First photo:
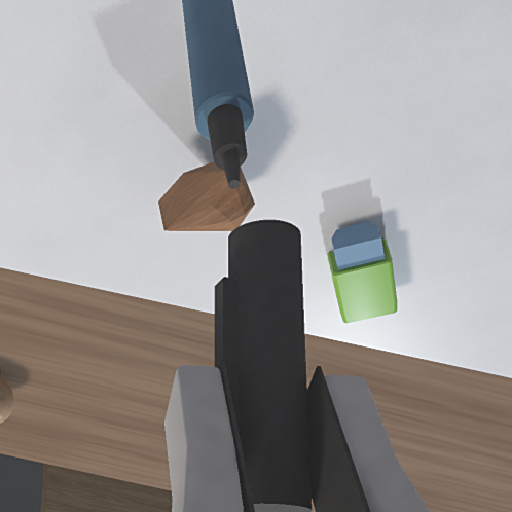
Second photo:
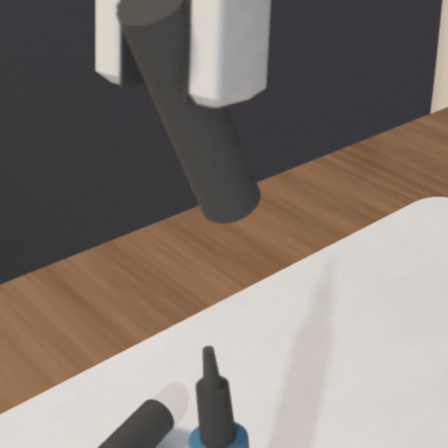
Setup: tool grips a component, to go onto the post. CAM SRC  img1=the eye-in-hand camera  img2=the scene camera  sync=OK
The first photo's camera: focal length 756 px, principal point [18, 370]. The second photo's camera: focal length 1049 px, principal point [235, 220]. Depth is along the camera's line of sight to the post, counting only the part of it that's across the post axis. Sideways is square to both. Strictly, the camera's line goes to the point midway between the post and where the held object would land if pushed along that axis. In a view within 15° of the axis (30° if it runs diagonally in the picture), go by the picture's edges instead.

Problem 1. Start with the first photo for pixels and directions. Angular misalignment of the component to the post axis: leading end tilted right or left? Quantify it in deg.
7° right
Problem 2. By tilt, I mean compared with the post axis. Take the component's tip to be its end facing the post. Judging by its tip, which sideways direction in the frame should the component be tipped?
Left
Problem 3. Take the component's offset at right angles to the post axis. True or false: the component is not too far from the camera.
True
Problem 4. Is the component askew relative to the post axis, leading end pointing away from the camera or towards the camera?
Towards
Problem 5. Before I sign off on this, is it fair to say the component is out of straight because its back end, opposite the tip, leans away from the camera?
Yes
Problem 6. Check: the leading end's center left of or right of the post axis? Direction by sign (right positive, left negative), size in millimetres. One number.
+3.7
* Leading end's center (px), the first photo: [263, 235]
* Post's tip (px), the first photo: [234, 184]
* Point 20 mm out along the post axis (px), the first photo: [244, 253]
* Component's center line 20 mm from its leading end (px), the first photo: [266, 346]
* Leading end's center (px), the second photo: [231, 202]
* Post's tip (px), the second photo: [208, 349]
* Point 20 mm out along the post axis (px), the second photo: [198, 262]
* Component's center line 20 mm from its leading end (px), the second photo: [199, 124]
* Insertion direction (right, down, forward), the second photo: [0.08, 0.87, 0.48]
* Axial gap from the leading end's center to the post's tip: 27.5 mm
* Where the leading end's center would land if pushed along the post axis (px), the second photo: [242, 320]
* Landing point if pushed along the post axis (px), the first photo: [246, 137]
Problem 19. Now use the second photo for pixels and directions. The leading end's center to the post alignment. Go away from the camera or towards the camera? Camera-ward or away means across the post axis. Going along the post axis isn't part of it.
Towards
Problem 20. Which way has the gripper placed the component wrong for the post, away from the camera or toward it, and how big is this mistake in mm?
Away from the camera, 8.7 mm.
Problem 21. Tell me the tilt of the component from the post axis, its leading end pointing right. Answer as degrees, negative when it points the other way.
+13
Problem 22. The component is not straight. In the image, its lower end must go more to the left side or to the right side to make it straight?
left
